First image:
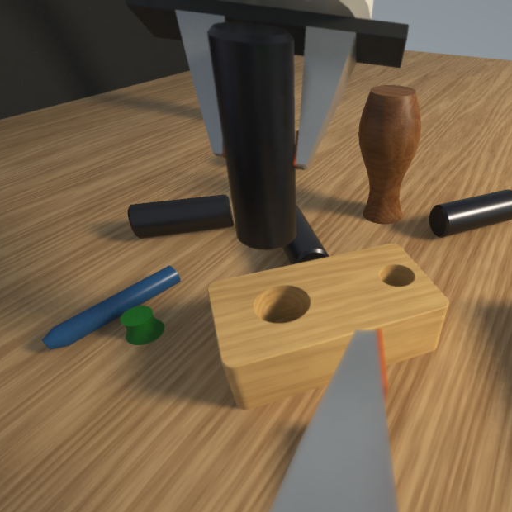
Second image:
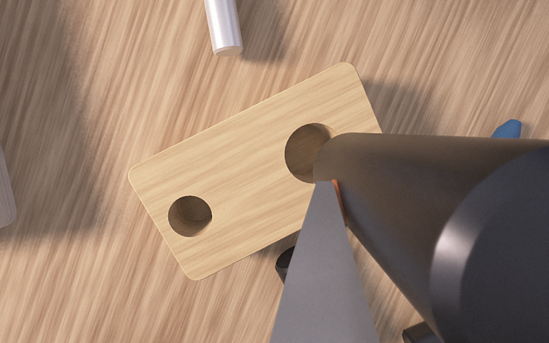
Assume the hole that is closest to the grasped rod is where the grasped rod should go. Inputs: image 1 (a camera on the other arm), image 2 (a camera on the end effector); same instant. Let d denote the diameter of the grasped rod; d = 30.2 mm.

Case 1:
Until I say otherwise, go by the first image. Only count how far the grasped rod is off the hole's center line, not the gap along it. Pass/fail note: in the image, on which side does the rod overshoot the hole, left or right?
Left
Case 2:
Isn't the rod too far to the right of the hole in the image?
No
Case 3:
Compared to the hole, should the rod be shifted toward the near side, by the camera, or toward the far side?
Toward the near side, 4 mm.
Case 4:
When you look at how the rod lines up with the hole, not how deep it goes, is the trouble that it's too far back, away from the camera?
Yes
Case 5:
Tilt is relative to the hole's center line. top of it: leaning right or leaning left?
right
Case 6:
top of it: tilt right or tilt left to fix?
left
